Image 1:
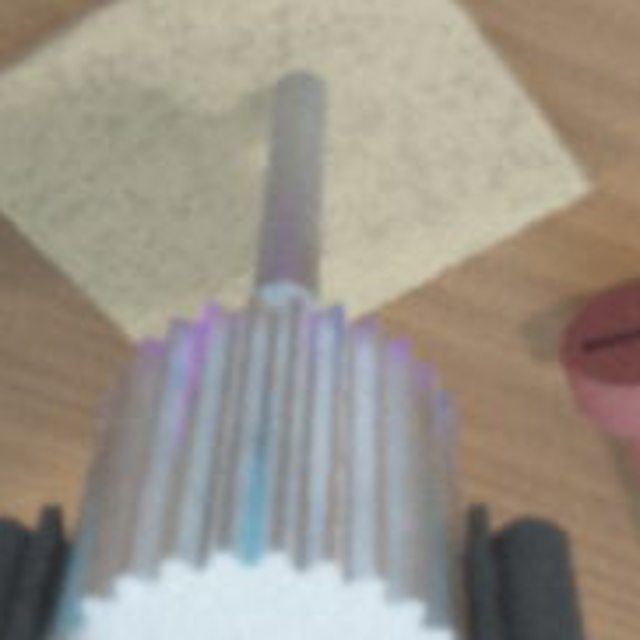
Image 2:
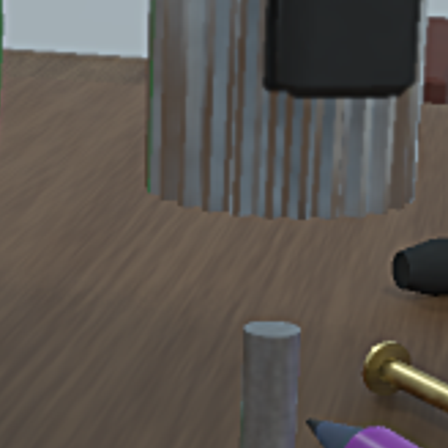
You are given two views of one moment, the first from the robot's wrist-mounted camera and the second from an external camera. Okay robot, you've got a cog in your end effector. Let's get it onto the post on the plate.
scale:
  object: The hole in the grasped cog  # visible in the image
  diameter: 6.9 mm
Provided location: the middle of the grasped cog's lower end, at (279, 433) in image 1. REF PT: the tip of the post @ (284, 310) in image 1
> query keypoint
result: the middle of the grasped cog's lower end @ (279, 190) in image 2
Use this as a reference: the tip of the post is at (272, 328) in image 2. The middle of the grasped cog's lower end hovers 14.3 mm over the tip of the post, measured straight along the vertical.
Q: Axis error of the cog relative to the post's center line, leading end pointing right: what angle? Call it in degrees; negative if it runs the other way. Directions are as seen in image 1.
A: 0.4
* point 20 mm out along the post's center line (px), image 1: (269, 491)
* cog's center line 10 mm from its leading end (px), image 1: (271, 539)
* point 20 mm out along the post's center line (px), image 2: (280, 131)
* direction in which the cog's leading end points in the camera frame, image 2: [-0.05, 0.93, 0.36]
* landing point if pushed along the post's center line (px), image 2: (273, 329)
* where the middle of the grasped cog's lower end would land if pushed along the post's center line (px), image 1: (289, 310)
